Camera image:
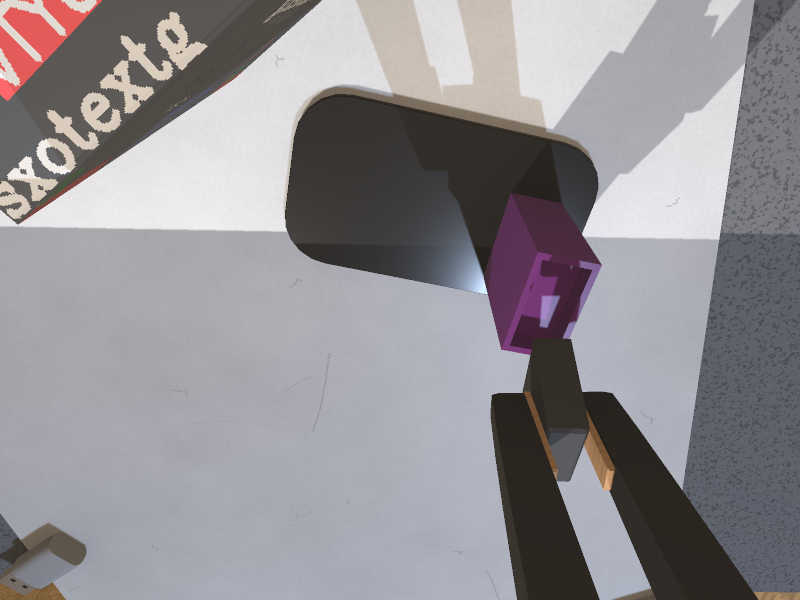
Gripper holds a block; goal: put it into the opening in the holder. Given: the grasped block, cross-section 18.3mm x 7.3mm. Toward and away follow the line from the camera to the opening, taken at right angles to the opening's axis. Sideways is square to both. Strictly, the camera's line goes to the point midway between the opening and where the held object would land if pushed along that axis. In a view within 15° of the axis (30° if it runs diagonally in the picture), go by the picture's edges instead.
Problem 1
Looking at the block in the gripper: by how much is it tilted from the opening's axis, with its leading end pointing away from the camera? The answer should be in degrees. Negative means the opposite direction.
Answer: -11.9

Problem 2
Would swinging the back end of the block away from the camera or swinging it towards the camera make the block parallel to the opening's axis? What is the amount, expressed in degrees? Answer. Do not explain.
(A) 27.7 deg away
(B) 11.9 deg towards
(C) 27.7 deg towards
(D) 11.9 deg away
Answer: B

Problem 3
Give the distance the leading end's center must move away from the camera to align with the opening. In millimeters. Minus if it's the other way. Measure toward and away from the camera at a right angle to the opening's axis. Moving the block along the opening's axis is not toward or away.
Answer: -8.5

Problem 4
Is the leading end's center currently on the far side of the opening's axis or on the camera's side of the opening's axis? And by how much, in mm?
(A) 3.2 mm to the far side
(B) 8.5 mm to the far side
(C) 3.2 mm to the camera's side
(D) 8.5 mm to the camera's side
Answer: B

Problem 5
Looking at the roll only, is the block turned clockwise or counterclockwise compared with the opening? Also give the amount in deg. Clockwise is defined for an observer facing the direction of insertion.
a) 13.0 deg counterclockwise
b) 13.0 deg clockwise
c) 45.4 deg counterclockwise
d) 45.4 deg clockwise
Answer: a

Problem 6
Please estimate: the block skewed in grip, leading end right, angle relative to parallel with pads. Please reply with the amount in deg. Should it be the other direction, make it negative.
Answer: 3.8

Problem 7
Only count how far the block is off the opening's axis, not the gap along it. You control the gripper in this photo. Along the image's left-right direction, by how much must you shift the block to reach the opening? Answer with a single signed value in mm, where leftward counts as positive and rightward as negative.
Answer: -4.9 mm

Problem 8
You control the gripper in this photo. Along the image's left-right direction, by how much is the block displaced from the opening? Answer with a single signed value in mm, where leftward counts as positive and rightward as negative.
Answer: +4.9 mm

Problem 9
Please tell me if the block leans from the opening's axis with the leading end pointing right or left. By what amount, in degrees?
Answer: 8.1 deg right

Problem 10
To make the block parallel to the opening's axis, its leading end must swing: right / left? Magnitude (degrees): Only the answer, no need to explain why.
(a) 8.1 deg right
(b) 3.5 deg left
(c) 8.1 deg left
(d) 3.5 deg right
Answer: c
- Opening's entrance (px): [549, 309]
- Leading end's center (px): [544, 364]
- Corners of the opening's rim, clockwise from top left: [542, 259], [592, 269], [555, 354], [509, 345]
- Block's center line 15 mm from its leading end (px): [554, 425]
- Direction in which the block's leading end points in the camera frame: [0.06, -0.70, 0.71]
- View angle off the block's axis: 51.8 deg
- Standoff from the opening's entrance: 6.5 mm
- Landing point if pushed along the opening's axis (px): [538, 347]
